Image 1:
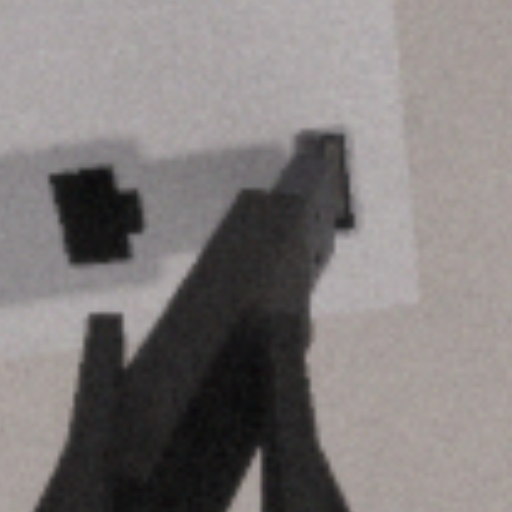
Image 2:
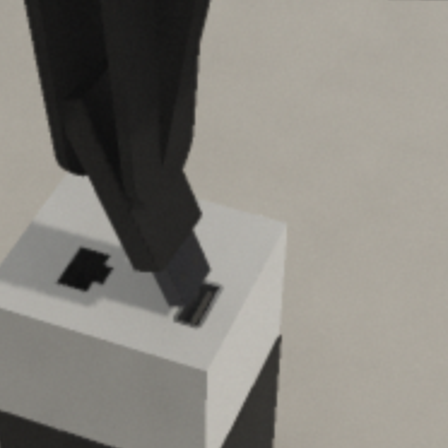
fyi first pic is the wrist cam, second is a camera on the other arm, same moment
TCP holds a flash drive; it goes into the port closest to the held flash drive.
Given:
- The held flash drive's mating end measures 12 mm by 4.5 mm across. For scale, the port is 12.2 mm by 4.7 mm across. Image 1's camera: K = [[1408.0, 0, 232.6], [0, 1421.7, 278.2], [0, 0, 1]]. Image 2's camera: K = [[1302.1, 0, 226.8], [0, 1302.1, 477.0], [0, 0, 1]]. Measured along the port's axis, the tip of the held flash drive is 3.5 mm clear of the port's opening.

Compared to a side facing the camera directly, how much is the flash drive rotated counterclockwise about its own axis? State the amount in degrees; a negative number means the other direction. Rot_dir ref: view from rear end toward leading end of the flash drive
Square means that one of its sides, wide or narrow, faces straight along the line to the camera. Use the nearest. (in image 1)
26
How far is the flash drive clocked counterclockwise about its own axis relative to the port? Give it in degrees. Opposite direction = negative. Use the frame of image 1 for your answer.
-5
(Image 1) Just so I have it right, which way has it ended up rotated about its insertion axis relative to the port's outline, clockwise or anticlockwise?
Clockwise
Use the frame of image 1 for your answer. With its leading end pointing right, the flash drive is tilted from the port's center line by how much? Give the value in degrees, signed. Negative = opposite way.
22
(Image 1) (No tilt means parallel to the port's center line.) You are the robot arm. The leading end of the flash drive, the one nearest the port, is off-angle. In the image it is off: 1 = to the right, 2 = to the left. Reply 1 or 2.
1
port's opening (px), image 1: (328, 184)
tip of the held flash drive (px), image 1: (314, 203)
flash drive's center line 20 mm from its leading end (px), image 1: (252, 313)
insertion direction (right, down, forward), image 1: [-0.02, -0.55, 0.84]
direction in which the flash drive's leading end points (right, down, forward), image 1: [0.35, -0.57, 0.74]
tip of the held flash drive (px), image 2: (190, 288)
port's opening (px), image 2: (198, 303)
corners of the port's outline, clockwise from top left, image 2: (199, 281), (219, 287), (197, 325), (176, 319)
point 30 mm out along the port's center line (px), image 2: (198, 191)
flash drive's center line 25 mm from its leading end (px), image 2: (145, 191)
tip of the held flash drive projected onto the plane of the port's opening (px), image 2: (190, 300)
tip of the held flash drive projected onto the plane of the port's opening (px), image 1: (312, 187)
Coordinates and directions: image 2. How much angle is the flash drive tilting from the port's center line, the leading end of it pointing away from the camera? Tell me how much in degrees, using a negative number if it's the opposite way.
-8
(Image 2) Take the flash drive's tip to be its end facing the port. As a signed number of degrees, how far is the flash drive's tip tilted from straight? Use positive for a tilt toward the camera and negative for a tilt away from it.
+8°
